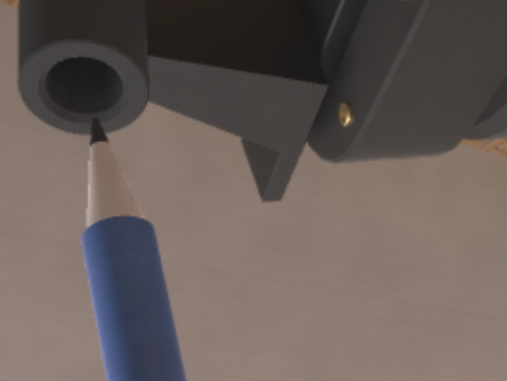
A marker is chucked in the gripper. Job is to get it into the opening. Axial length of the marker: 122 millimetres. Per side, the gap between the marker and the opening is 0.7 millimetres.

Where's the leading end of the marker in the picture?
(95, 120)
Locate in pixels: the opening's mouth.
(84, 91)
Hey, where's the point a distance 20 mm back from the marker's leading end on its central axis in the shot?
(115, 221)
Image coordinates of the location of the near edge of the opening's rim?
(83, 62)
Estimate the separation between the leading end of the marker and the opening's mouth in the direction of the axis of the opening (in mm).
9.3
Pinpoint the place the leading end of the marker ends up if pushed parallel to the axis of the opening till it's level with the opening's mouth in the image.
(94, 77)
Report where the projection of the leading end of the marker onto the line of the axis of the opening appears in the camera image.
(85, 133)
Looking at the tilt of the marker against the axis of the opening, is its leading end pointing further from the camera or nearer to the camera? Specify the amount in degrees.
4° nearer
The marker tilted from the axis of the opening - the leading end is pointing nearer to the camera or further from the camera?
Nearer
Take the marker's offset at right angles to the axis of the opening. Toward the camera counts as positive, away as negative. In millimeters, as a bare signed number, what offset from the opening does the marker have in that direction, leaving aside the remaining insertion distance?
3.4
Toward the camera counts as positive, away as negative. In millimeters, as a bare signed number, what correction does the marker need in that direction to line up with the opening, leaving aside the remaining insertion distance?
-3.4
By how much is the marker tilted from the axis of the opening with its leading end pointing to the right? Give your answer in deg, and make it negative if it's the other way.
-8
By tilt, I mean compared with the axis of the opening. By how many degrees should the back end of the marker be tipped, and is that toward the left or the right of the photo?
8°, toward the left.
